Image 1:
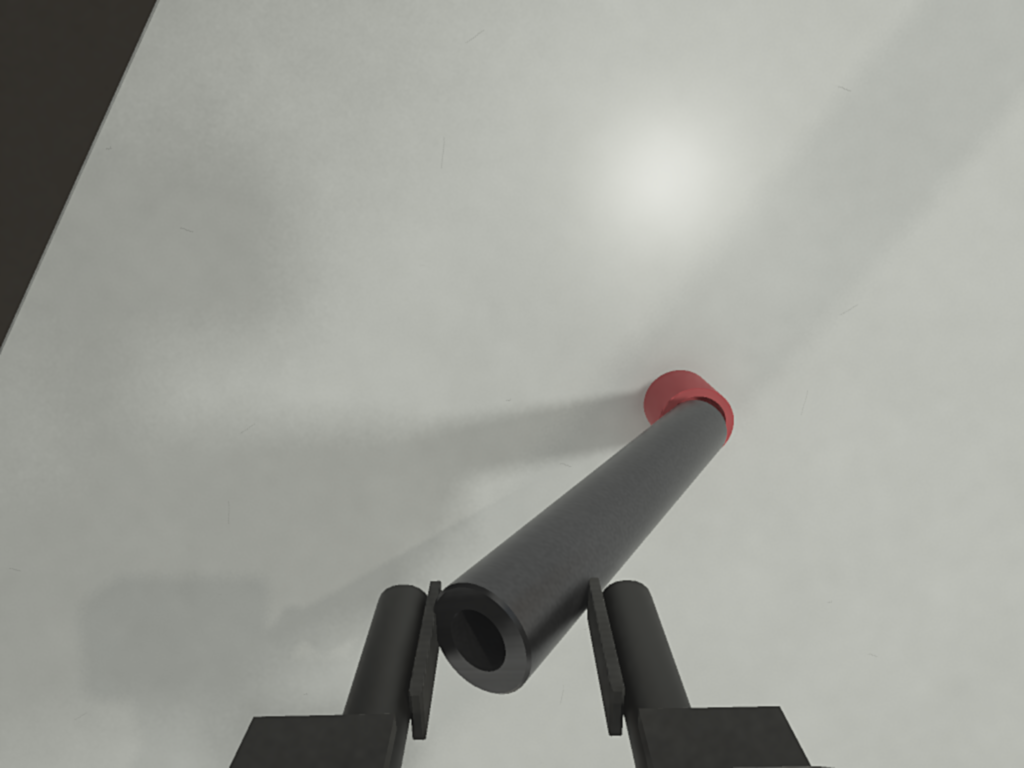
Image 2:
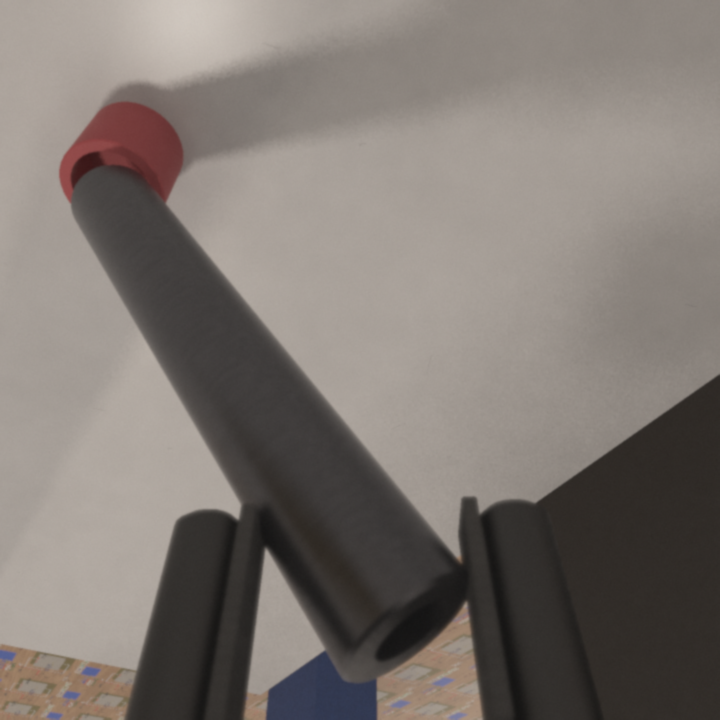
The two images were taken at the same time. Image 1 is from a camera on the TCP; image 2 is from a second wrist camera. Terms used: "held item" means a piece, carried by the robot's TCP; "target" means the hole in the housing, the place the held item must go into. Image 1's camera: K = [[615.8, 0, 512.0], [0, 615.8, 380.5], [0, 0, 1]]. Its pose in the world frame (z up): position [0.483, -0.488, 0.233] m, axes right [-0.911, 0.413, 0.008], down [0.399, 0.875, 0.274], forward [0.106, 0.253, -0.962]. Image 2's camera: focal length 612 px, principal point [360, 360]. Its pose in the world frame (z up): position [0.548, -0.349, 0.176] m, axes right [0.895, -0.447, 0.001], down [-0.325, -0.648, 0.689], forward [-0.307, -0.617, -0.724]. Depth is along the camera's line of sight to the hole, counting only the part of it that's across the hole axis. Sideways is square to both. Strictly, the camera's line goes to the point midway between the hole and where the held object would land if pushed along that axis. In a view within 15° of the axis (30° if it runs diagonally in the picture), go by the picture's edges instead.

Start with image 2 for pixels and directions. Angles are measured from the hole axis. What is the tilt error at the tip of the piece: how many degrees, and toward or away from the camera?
22° away from the camera
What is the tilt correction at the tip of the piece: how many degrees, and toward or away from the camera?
22° toward the camera
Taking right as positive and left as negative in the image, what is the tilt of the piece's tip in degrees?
-25°
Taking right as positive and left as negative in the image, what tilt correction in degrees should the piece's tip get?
25°
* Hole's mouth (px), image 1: [696, 424]
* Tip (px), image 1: [695, 429]
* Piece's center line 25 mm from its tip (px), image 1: [673, 451]
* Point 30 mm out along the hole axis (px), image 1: [724, 457]
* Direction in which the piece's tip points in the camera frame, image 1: [0.53, -0.21, 0.82]
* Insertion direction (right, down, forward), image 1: [-0.01, -0.27, 0.96]
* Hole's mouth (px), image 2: [112, 189]
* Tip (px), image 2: [113, 203]
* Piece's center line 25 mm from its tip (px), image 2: [145, 248]
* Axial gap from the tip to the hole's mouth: 6.7 mm
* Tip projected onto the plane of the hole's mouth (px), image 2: [121, 191]
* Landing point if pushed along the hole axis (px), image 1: [690, 422]
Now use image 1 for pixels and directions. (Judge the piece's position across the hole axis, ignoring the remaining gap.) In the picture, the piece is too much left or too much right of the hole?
Too much left
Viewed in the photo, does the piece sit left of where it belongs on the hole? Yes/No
Yes
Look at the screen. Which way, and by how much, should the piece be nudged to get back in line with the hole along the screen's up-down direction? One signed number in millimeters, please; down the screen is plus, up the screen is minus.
+0.7 mm
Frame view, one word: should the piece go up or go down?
down
